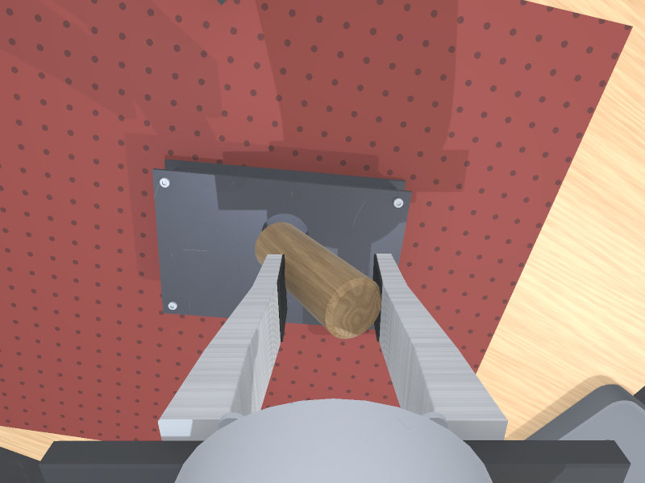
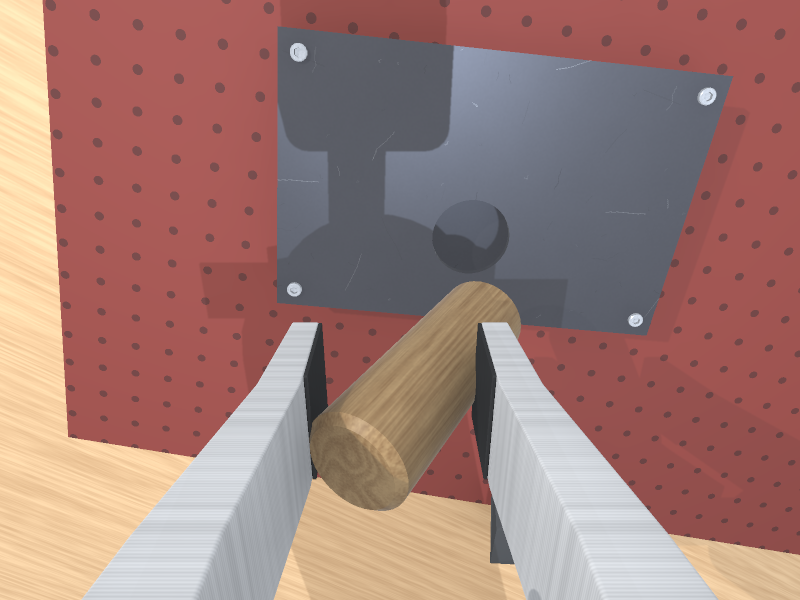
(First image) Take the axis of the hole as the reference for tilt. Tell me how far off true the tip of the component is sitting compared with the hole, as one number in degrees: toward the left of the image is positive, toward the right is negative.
28°
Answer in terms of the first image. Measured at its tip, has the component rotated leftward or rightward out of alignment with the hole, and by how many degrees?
Leftward, 28°
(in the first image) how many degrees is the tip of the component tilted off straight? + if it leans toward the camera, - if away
-10°
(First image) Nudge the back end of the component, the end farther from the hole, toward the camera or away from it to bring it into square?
Away from it
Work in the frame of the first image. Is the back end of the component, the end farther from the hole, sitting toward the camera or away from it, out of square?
Toward the camera
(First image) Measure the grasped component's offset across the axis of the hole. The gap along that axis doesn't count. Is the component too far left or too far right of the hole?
left
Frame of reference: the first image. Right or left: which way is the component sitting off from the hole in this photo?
left
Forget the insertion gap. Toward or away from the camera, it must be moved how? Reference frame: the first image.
Away from the camera
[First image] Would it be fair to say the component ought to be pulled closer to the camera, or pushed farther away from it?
pushed
